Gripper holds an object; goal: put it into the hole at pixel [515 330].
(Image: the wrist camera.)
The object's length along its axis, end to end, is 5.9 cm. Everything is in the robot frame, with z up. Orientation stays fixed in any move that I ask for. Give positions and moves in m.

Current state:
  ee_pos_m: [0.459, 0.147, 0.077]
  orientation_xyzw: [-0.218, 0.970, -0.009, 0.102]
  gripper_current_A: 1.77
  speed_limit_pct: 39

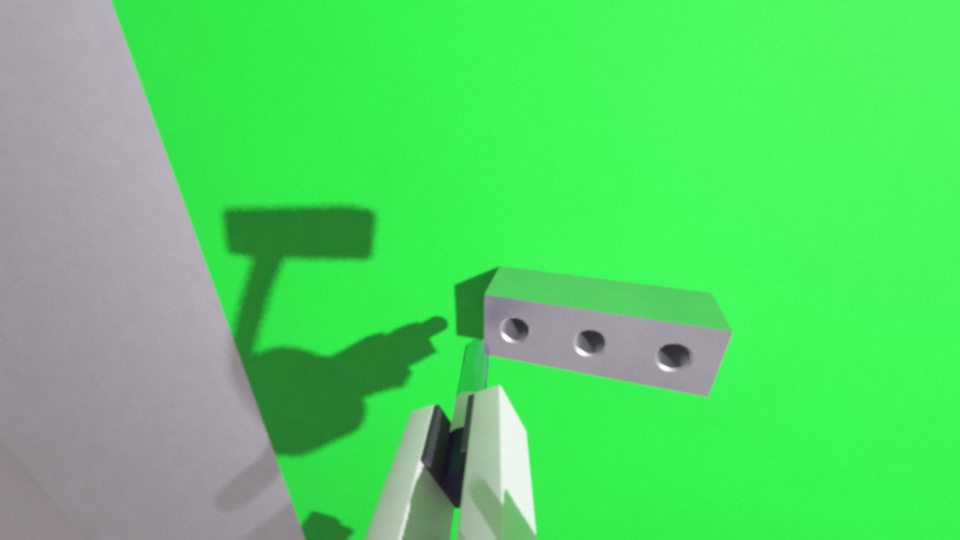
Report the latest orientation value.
[-0.218, 0.970, -0.009, 0.102]
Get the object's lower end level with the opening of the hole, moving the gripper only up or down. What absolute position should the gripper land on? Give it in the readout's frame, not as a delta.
[0.459, 0.147, 0.065]
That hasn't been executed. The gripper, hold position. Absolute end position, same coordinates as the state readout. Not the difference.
[0.459, 0.147, 0.077]
